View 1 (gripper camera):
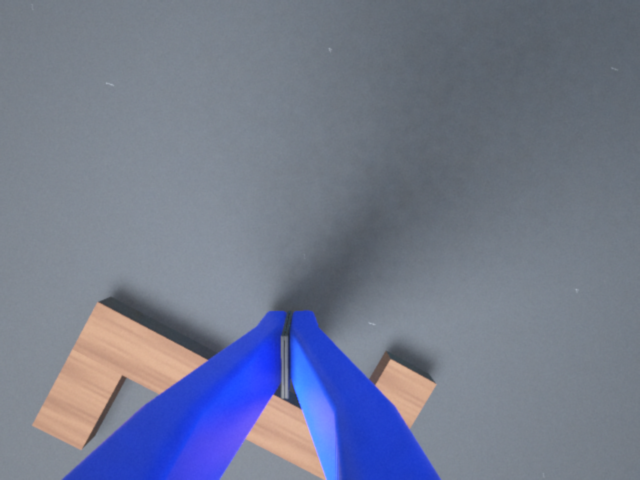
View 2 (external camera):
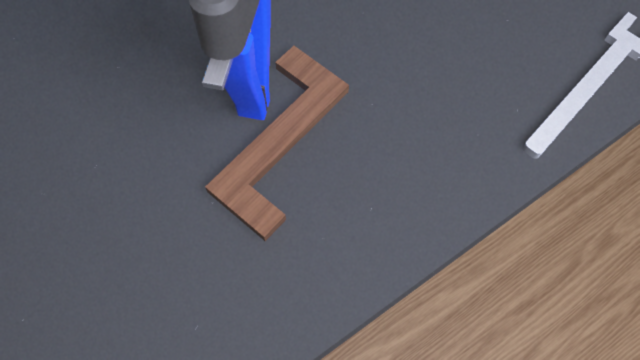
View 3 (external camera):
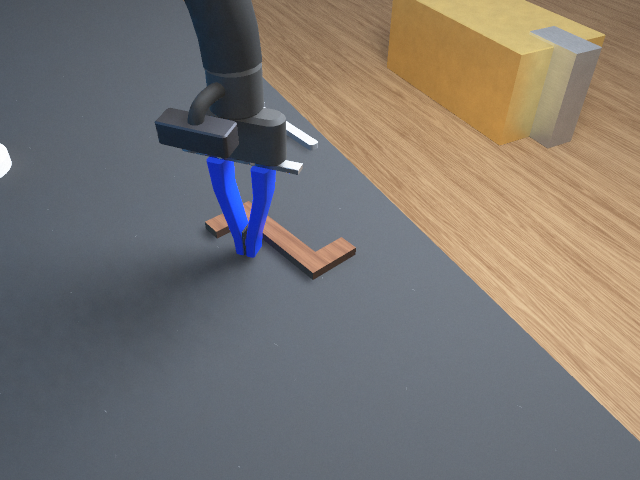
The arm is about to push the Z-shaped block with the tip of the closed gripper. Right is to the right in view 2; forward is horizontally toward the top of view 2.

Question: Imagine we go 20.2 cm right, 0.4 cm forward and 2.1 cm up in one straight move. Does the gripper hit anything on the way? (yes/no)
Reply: yes
